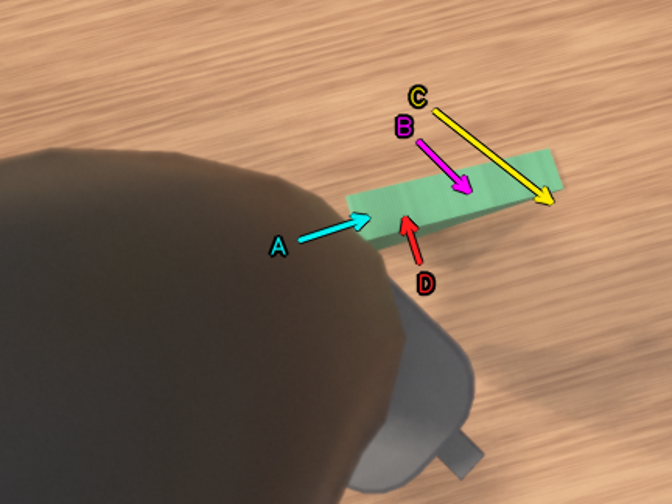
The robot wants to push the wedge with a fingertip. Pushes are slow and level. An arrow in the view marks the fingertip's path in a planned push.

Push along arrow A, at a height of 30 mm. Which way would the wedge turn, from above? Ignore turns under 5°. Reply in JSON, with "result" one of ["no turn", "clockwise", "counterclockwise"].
{"result": "no turn"}
